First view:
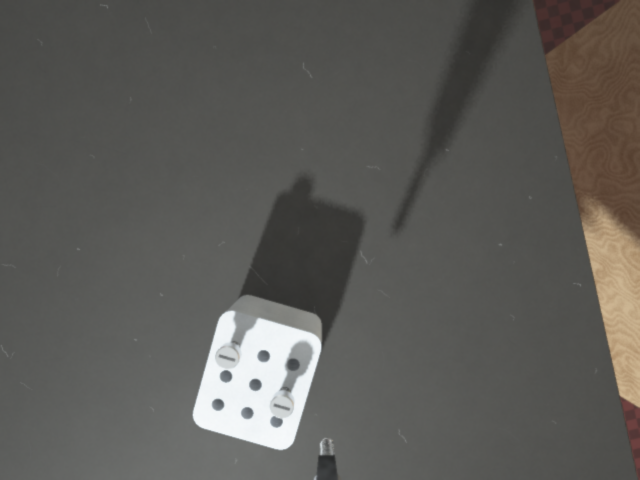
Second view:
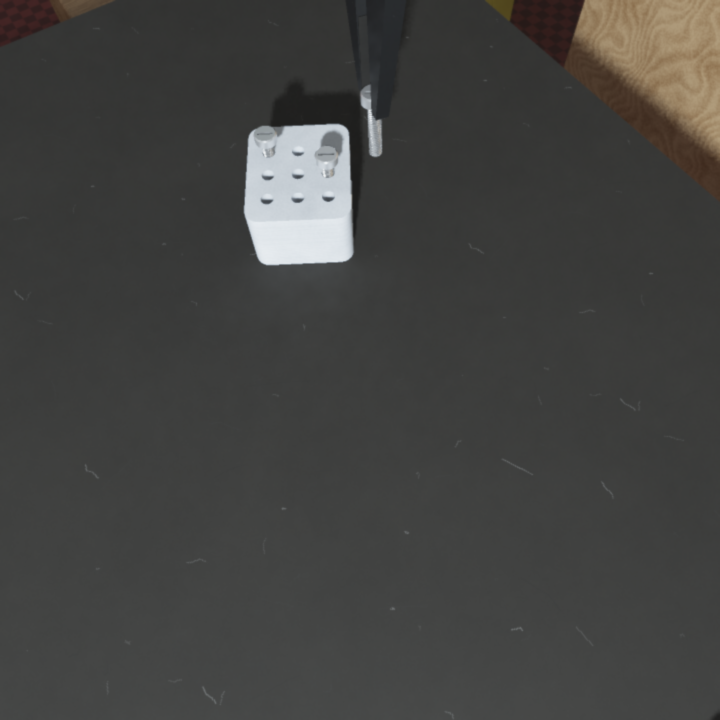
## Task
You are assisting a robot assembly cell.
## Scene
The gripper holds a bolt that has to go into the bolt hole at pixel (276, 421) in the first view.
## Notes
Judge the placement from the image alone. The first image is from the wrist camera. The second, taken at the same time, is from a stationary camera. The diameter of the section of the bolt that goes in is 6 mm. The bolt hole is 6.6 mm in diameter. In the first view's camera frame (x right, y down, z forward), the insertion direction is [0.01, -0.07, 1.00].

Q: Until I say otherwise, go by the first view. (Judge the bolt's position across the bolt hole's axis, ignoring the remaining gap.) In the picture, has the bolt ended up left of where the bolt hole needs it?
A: No
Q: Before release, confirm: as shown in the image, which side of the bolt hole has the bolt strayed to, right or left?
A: Right
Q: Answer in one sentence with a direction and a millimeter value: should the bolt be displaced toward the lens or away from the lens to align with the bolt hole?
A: It should be displaced 4.0 mm away from the lens.
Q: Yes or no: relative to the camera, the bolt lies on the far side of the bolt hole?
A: No
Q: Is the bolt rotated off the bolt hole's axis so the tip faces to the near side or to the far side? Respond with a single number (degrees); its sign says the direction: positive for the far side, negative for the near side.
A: 4.4
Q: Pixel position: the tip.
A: x=327, y=444
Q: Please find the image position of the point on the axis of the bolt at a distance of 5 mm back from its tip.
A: x=327, y=450
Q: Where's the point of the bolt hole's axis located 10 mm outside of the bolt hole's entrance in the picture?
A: x=273, y=433
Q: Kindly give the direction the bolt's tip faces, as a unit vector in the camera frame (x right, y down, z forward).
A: [0.01, 0.01, 1.00]
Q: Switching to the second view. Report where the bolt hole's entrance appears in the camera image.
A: x=328, y=196
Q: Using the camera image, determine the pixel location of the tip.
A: x=375, y=152
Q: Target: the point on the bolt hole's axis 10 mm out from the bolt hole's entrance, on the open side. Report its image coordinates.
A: x=327, y=182
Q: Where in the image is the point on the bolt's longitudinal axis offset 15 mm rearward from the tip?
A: x=374, y=126
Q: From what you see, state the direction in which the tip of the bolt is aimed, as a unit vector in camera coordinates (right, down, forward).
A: [0.05, 0.49, 0.87]
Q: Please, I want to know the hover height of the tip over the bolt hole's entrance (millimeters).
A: 19.7 mm
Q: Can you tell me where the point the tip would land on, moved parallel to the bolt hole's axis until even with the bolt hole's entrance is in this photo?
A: x=375, y=181
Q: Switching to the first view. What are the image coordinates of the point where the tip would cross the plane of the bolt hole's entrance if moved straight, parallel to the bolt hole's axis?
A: x=326, y=419
